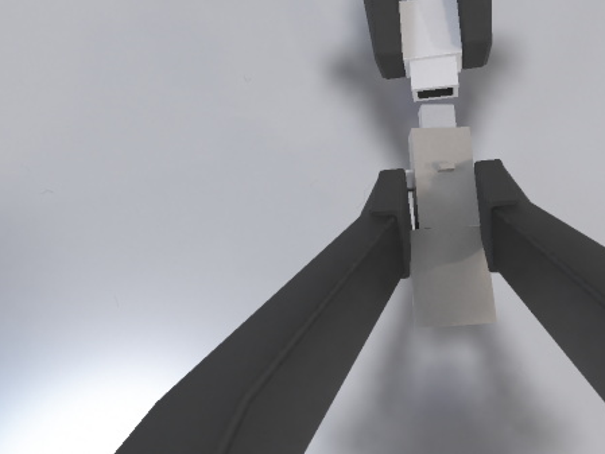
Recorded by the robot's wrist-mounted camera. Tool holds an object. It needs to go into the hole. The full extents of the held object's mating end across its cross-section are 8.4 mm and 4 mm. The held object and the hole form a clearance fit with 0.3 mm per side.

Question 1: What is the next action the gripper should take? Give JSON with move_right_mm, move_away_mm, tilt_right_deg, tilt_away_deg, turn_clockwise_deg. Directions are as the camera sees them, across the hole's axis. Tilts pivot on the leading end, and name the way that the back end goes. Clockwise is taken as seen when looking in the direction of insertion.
{"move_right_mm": 0.2, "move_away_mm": 0.0, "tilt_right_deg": 0, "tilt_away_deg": 1, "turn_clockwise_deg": -13}

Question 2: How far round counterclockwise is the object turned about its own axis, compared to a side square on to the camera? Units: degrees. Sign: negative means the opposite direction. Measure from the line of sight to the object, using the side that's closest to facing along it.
-13

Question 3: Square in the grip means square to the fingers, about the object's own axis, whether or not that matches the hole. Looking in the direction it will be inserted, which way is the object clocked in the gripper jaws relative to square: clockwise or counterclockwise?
Clockwise

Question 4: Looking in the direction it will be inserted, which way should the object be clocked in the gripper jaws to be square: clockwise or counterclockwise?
Counterclockwise

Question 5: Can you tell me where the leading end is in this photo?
(435, 107)

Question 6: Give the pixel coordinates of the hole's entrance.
(435, 93)

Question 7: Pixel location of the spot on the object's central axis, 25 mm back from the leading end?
(444, 205)

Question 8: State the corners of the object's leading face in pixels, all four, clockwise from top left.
(421, 104), (453, 104), (449, 110), (419, 111)

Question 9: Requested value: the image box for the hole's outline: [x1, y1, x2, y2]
[417, 87, 453, 99]

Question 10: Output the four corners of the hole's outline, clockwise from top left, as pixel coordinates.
(417, 91), (453, 87), (453, 95), (418, 99)

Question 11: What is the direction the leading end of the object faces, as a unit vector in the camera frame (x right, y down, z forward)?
[-0.06, -0.97, 0.24]

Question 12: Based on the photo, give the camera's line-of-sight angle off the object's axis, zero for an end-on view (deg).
65

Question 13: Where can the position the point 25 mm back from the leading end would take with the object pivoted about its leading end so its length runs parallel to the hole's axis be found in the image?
(444, 206)

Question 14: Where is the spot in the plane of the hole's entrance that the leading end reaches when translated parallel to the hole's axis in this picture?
(434, 93)

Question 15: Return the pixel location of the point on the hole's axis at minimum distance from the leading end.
(436, 107)
